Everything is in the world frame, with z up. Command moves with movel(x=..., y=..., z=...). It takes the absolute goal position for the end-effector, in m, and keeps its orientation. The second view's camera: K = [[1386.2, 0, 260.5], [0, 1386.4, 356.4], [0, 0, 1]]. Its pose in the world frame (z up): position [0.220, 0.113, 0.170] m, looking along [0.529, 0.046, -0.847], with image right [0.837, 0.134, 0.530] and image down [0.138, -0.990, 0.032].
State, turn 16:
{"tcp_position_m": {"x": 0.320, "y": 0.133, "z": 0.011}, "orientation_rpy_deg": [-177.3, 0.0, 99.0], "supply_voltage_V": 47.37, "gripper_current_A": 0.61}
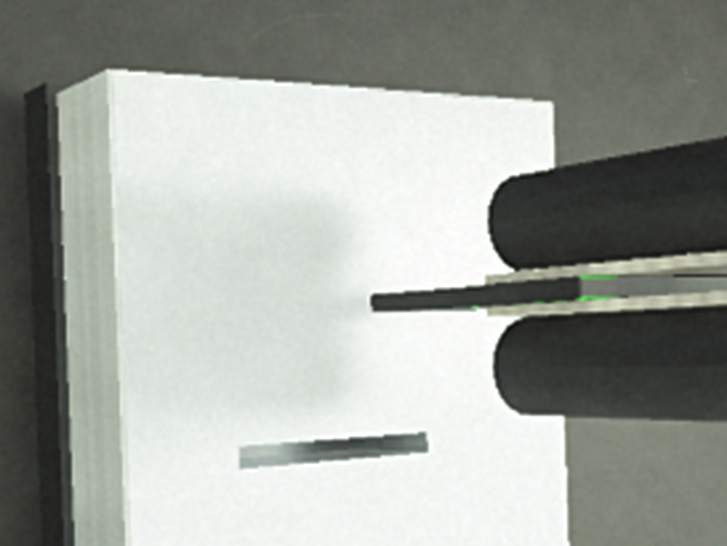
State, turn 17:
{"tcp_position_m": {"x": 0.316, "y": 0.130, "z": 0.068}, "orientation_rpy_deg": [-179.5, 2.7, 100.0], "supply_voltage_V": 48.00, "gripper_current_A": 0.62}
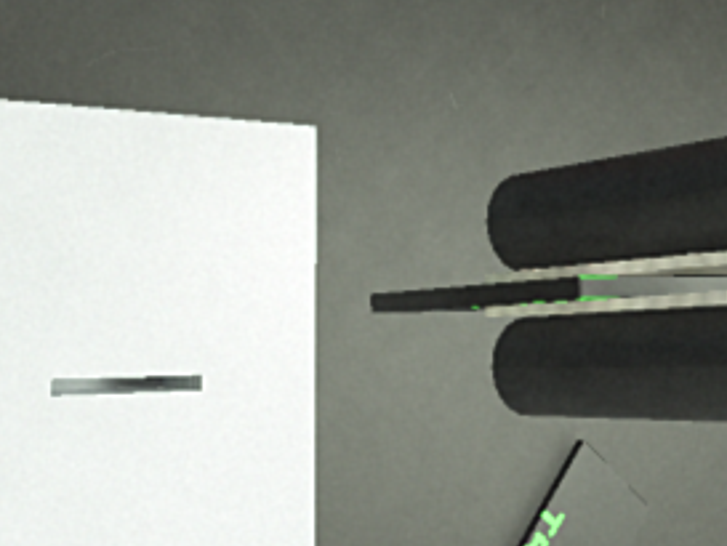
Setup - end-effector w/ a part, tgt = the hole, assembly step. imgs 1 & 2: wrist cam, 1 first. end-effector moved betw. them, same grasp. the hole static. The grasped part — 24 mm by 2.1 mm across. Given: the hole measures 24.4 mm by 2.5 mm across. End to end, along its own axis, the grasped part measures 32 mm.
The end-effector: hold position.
movel(x=0.316, y=0.130, z=0.068)
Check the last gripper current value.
0.62 A
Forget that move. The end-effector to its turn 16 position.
movel(x=0.320, y=0.133, z=0.011)
